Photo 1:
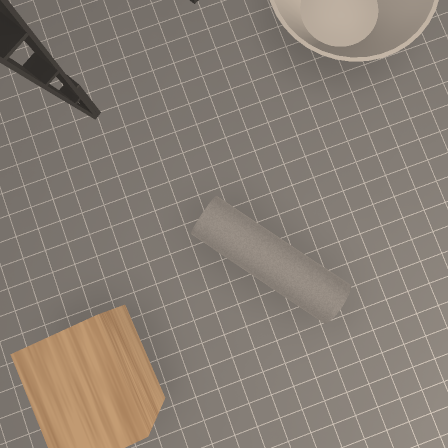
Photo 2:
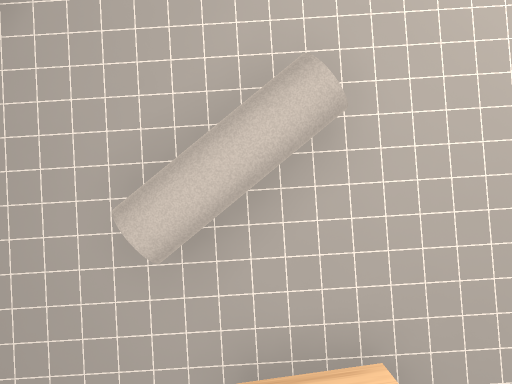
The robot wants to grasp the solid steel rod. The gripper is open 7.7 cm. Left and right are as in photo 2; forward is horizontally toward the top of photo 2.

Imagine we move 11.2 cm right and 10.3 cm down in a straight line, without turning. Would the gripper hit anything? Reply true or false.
false
